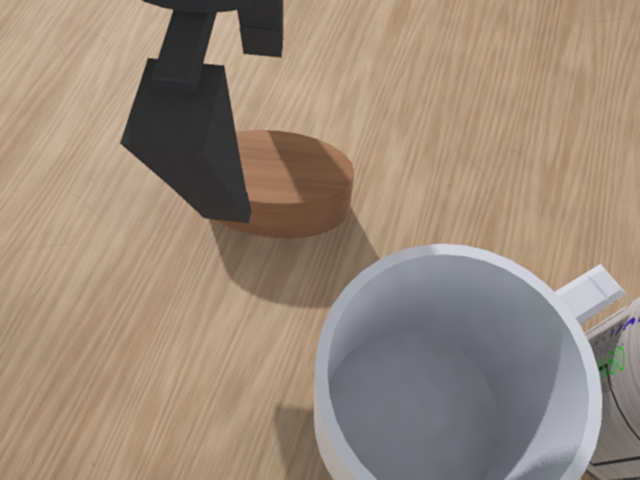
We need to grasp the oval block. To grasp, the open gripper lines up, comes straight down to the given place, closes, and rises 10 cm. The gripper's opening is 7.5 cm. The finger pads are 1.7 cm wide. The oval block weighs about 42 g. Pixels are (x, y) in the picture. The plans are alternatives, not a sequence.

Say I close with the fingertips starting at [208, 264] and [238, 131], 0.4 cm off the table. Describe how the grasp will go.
It's held firmly, and lifts cleanly.

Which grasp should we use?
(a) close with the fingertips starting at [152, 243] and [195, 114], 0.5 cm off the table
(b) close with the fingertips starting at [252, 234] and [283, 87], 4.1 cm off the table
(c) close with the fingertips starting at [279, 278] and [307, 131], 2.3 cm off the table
(c)

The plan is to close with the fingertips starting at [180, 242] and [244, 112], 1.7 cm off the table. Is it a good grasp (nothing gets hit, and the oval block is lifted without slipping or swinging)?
Yes.

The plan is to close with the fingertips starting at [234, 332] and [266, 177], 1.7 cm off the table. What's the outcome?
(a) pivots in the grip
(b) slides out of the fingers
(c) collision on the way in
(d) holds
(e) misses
c

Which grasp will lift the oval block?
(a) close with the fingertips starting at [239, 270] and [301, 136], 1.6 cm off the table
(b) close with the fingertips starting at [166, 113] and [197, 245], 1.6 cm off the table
(a)

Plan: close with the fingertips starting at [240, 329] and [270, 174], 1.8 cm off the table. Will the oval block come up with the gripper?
No.
